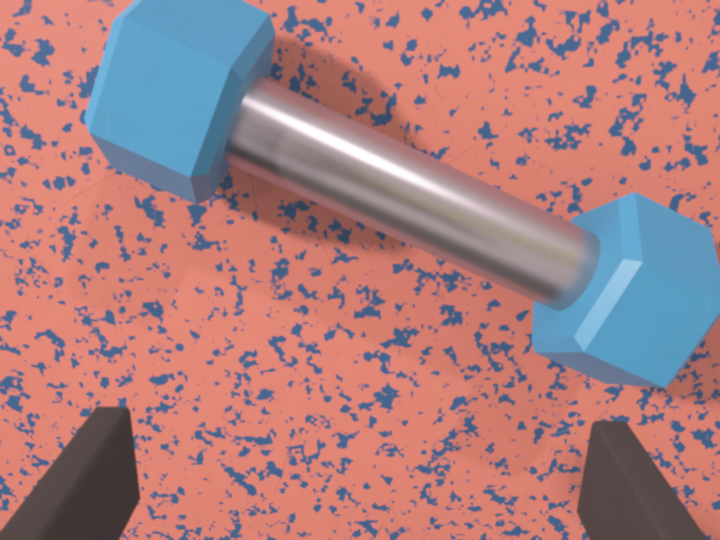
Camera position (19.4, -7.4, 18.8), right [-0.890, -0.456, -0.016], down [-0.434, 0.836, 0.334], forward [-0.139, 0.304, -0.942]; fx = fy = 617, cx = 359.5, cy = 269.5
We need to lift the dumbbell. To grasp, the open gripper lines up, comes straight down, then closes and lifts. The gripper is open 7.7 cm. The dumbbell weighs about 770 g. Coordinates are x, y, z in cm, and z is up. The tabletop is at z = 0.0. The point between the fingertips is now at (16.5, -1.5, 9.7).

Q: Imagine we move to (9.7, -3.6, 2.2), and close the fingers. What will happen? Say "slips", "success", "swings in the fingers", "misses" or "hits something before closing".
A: swings in the fingers
